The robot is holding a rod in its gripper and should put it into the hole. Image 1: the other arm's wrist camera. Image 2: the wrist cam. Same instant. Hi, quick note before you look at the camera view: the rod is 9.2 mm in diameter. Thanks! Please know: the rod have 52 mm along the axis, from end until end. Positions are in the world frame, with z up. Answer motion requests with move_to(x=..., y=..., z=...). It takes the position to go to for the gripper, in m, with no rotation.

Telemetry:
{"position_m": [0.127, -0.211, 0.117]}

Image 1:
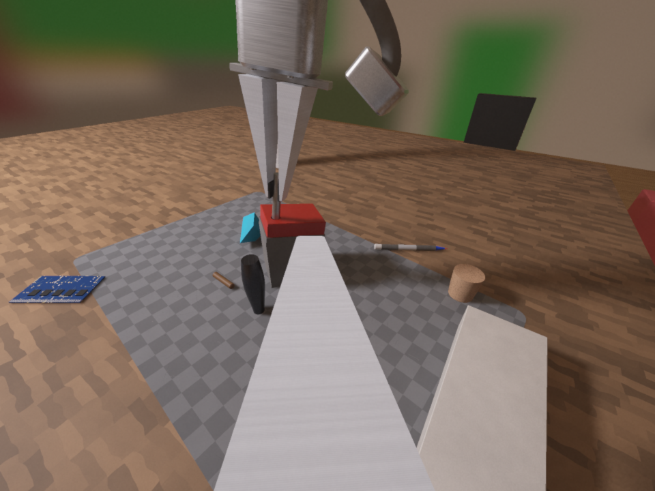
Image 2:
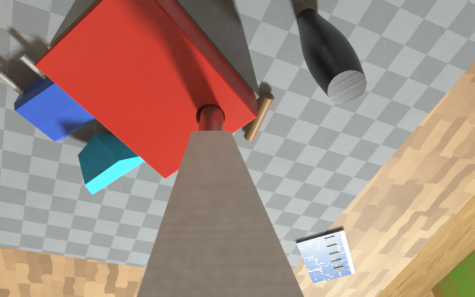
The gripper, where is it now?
[0.127, -0.211, 0.117]
